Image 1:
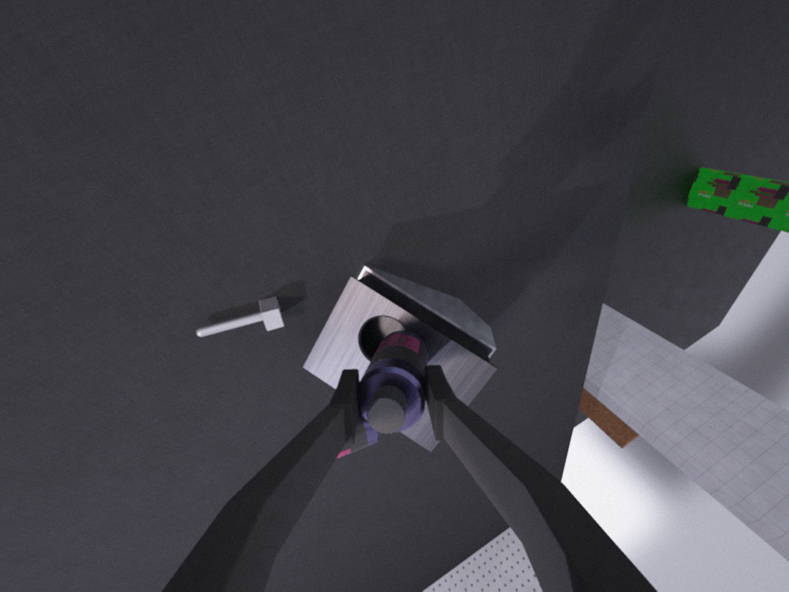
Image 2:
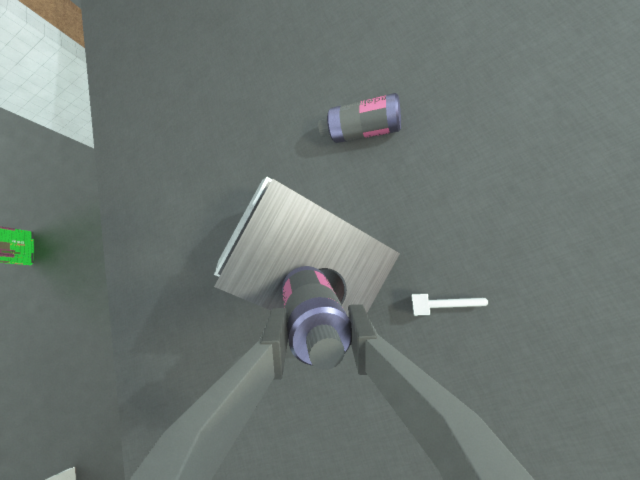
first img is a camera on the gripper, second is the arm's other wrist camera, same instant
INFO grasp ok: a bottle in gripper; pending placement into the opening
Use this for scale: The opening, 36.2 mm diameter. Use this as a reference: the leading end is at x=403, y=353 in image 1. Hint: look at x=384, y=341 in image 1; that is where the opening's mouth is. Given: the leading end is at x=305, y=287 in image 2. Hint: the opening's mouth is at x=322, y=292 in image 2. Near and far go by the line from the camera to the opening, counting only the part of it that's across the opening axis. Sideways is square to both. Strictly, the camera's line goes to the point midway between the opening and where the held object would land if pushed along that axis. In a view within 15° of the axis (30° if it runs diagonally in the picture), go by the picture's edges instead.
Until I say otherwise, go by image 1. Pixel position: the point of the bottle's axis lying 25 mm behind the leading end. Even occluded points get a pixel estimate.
x=399, y=367
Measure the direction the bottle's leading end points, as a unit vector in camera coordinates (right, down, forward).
[0.13, -0.16, 0.98]
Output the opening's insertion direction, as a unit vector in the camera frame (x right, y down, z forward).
[0.22, -0.22, 0.95]
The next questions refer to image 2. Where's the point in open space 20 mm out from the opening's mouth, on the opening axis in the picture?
x=330, y=302
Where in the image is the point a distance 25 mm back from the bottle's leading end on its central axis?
x=310, y=302
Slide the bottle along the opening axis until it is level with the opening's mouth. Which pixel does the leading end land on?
x=304, y=286
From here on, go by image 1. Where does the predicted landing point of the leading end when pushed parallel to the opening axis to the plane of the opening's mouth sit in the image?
x=403, y=352
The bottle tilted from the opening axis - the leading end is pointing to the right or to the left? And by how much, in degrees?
left, 3°
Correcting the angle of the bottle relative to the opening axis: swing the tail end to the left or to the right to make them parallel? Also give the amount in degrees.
left, 3°
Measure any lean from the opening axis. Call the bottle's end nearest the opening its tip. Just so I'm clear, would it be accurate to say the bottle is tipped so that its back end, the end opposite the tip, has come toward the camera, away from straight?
Yes
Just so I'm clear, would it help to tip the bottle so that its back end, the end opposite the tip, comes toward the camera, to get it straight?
No
